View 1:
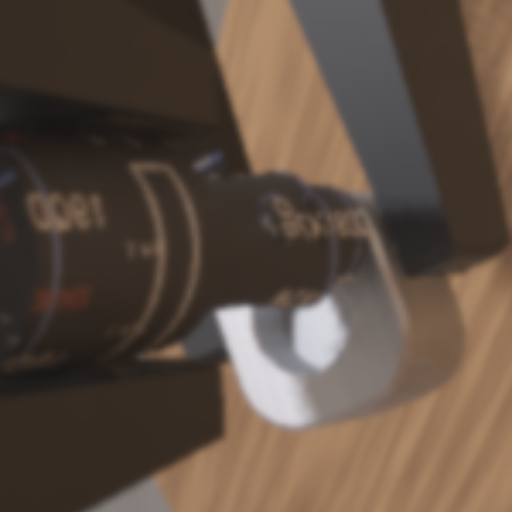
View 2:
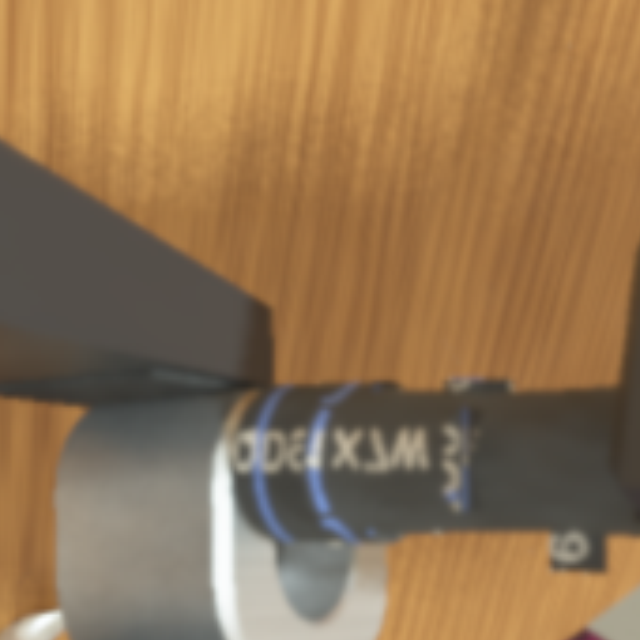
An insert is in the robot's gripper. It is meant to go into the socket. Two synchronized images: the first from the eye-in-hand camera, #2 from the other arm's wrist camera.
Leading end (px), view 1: (322, 238)
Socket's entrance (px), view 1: (300, 318)
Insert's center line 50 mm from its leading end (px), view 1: (29, 252)
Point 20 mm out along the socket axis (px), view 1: (206, 324)
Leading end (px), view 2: (272, 463)
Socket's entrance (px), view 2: (317, 544)
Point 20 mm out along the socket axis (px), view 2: (547, 538)
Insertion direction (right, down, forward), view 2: [-0.85, 0.01, 0.52]
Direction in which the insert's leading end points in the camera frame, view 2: [-0.87, -0.04, 0.50]
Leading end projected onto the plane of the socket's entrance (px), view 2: (268, 463)
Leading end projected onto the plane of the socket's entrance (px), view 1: (323, 238)
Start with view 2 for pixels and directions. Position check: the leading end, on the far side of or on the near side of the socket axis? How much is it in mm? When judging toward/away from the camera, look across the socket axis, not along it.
Near side, 6.9 mm
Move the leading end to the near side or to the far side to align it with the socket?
Far side
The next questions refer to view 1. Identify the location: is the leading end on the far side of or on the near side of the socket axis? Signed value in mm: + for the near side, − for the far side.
3.2
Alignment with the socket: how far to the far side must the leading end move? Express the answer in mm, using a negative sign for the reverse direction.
3.2
